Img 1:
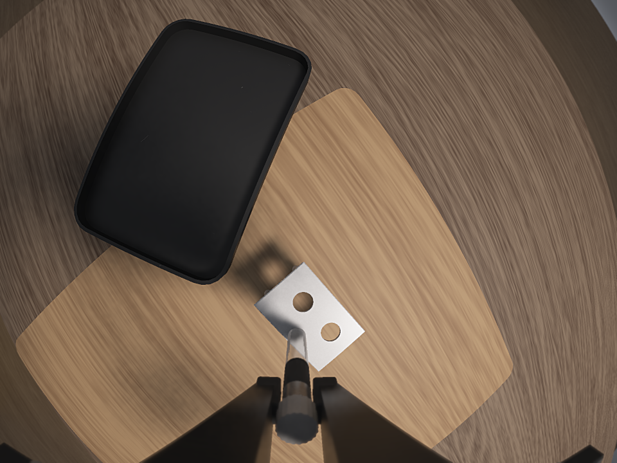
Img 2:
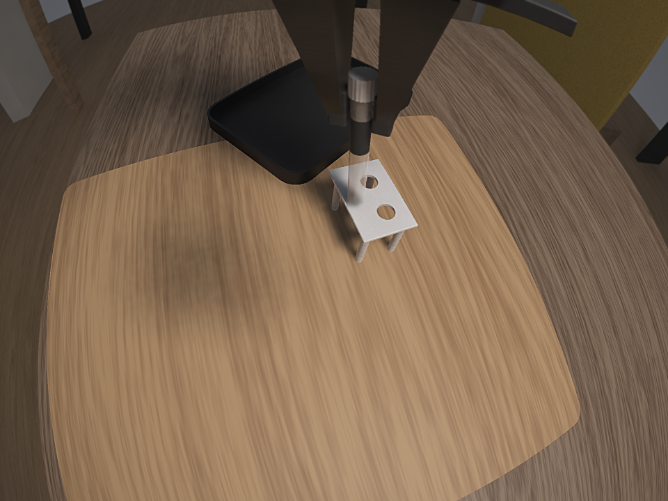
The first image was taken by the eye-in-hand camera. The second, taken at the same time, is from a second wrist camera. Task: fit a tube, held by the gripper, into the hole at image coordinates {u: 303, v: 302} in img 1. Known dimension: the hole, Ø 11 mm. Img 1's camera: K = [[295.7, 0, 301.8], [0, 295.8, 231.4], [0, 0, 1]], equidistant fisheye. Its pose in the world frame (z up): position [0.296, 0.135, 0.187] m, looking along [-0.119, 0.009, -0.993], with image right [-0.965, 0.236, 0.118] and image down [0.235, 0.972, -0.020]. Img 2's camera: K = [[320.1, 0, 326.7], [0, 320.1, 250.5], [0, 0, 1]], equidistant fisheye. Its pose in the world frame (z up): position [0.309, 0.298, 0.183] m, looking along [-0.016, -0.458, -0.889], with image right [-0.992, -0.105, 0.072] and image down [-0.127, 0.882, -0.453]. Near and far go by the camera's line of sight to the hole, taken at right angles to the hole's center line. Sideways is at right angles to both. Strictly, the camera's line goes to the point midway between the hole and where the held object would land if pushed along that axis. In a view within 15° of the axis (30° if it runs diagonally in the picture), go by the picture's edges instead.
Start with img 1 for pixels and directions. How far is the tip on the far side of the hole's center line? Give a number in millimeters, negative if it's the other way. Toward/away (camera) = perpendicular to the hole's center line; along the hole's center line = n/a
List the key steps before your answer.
Img 1: tip at [297, 335], hole at [303, 302]
Img 2: tip at [355, 199], hole at [369, 181]
Let g be the gap along the axis, d the offset away from img 1's camera, and s the offset to the right in img 1
s ≈ -9.8 mm
In img 1 it looks 14.1 mm out along the axis: 0.25 g + 0.96 d + 0.12 s = 14.1
In img 2 it looks -12.1 mm out along the axis: 0.66 g - 0.72 d + 0.23 s = -12.1
Solving: g = 1.9 mm, d = 15.4 mm
Final answer: 15.4
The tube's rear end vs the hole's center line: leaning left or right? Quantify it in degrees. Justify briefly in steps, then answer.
Tip at [297, 335]
50 mm back along its center line: [296, 379]
If it were straight, that would be at [310, 378]
The difference has a component of 13.5 px left
At about 2.7 px/mm, that's 13.5 / 2.7 = 5.0 mm
Its rear end leans asin(5.0 / 50) = 6° that way, so its tip points right
Final answer: 6° left
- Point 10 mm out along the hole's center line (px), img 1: [305, 306]
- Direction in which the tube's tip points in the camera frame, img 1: [-0.02, 0.01, 1.00]
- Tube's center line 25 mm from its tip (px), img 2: [357, 169]
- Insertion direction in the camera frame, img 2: [-0.07, 0.45, 0.89]
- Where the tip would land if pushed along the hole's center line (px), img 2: [355, 201]
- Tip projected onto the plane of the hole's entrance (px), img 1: [296, 334]
